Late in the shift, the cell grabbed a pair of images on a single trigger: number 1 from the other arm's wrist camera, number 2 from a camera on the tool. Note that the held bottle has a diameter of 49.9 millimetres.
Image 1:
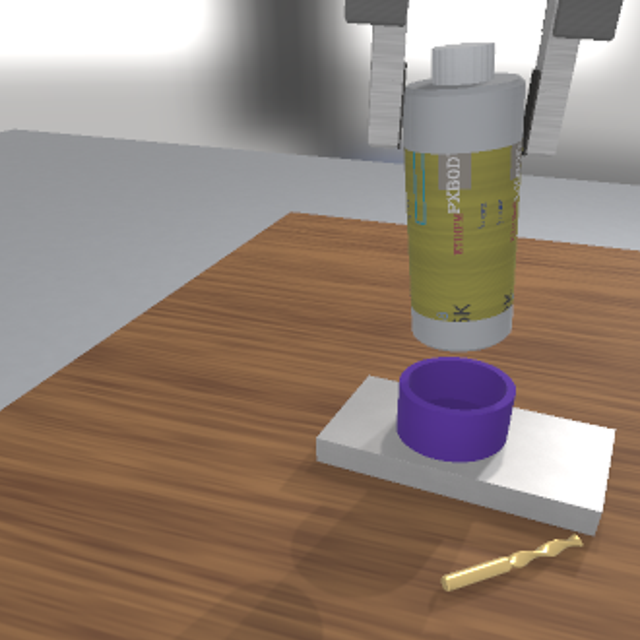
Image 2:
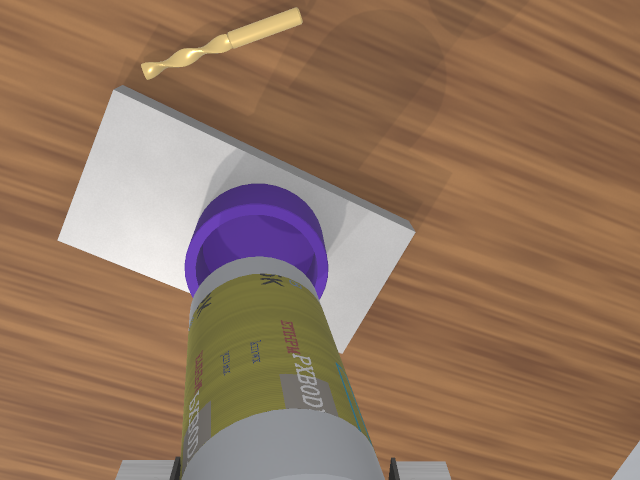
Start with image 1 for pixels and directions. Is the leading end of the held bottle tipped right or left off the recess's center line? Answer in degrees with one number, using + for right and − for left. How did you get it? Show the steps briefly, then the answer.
Leading end at [461, 331]
50 mm back along its center line: [462, 230]
If it were straight, that would be at [473, 230]
The difference has a component of 11.8 px left
At about 2.18 px/mm, that's 11.8 / 2.18 = 5.4 mm
Its tail end leans asin(5.4 / 50) = 6° that way, so its leading end points right
So: 6
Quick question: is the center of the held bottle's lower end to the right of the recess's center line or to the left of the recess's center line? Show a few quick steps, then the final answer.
Leading end at [461, 331], recess at [457, 383]
Gap along the axis ≈ 28.2 mm
Pushed straight in, it lands at [455, 379]
Its miss has a component of 2.2 px left
Scale that way ≈ 1.88 px/mm
Offset = 2.2 / 1.88 = 1.2 mm
So: left
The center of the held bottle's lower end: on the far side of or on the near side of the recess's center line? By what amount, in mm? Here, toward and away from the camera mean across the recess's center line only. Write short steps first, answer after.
Image 1: leading end at [461, 331], recess at [457, 383]
Image 2: leading end at [255, 312], recess at [257, 271]
Let g be the gap along the axis, d the offset away from image 1's camera, and s the offset to the right in image 1
s ≈ -1.2 mm
In image 1 it looks 26.6 mm out along the axis: 0.87 g + 0.49 d = 26.6
In image 2 it looks 15.9 mm out along the axis: 0.43 g + 0.89 d - 0.13 s = 15.9
Solving: g = 28.3 mm, d = 4.0 mm
So: 4.0 mm to the far side
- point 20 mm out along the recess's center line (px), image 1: [461, 349]
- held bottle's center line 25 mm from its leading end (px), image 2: [261, 349]
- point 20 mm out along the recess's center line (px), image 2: [255, 293]
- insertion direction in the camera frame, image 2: [-0.07, -0.38, 0.92]
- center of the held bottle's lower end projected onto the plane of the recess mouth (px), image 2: [257, 280]
